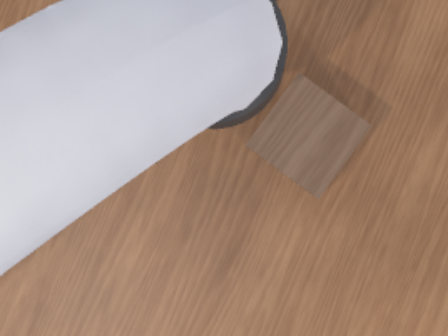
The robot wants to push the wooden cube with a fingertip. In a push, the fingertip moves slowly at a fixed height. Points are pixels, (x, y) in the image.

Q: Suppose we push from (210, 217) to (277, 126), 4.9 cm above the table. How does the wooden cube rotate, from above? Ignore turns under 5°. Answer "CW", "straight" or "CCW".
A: CW
